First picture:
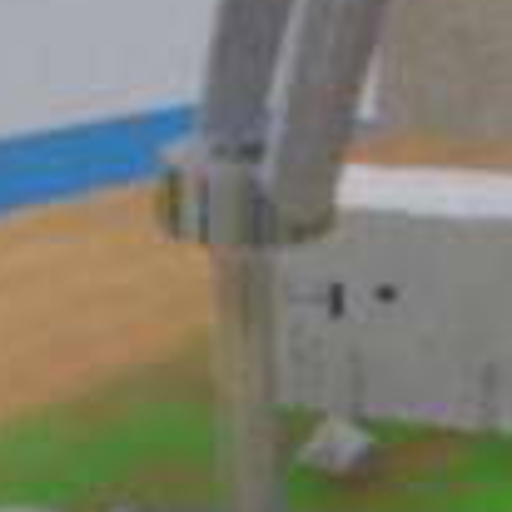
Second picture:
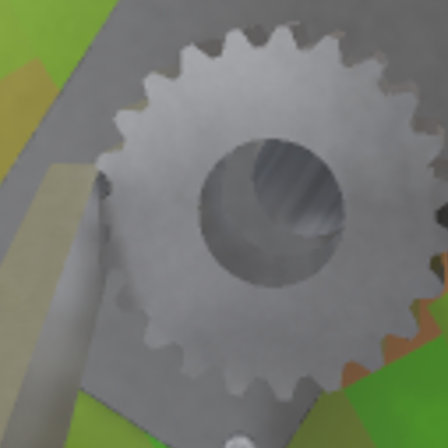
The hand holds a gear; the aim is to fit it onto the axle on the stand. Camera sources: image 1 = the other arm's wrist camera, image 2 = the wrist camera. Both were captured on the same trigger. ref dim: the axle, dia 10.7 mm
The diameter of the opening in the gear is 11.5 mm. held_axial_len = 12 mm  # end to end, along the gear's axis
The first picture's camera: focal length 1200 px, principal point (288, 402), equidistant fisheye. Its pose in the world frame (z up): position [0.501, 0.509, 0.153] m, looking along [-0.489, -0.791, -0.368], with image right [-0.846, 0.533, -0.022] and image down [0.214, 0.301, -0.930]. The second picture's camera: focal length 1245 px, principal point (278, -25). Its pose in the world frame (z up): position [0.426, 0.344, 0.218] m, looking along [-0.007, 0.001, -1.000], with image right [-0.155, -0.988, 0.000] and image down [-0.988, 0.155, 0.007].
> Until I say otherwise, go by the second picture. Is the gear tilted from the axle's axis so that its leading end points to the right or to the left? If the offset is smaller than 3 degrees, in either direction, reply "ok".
Right
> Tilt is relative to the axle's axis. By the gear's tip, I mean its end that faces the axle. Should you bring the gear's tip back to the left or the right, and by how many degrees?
The left, 7°
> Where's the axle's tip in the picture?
(311, 177)
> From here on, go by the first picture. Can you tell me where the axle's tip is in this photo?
(241, 247)
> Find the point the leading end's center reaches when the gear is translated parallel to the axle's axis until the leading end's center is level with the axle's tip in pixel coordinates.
(247, 250)
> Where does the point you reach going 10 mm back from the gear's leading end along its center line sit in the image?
(246, 161)
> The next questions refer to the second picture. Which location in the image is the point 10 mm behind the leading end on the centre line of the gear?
(273, 209)
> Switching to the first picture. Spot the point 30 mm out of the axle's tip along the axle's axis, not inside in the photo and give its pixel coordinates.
(235, 64)
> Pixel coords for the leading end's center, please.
(246, 221)
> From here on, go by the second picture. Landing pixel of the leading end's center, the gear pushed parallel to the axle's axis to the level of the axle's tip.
(287, 178)
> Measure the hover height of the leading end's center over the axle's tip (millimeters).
4.9 mm
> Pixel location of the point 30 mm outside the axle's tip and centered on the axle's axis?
(323, 253)
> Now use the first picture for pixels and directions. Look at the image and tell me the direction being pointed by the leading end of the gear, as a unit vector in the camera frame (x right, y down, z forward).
[-0.01, 0.88, 0.47]
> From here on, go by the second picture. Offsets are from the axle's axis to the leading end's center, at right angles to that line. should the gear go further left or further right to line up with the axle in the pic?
further right
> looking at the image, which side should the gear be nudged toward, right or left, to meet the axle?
right
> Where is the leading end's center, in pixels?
(287, 188)
